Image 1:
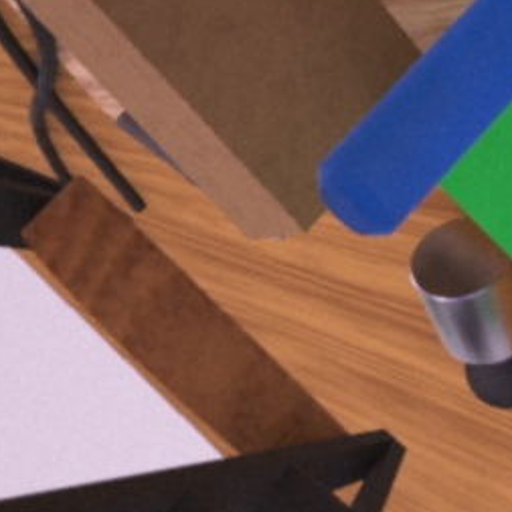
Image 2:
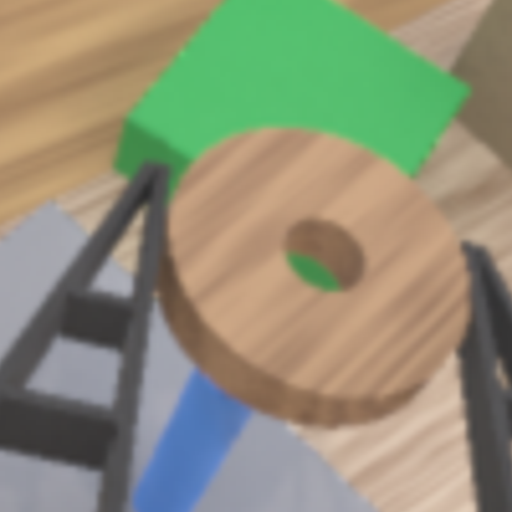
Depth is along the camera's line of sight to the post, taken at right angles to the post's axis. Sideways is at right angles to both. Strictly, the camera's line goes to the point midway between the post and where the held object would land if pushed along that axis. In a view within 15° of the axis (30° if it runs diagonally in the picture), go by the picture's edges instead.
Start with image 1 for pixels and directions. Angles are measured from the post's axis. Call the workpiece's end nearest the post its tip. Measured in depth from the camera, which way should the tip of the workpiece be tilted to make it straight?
Away from the camera

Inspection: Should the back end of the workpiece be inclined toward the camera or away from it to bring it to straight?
The back end should be inclined 11° toward the camera.

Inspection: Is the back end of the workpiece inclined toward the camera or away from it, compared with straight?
The back end is inclined 11° away from the camera.

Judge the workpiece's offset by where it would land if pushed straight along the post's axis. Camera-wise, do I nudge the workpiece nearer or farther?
nearer

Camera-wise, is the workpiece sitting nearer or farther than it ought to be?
farther

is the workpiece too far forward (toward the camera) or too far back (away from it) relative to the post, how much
too far back, 5 mm

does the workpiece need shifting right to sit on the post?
yes

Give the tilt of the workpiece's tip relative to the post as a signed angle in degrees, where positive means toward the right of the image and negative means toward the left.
+2°
